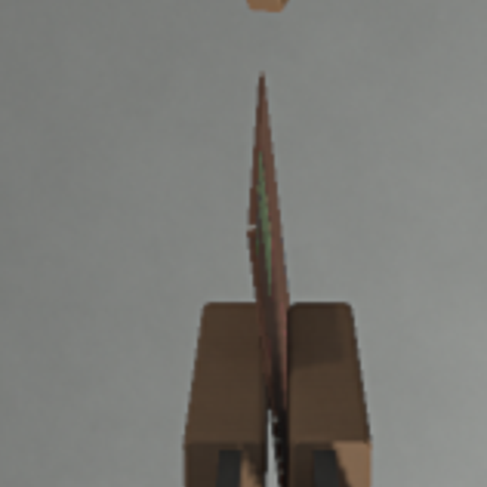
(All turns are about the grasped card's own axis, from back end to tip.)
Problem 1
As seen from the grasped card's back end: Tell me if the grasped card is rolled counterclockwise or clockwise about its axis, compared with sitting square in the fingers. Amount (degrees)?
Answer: Counterclockwise, 6 deg
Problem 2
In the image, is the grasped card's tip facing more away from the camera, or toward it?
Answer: Away
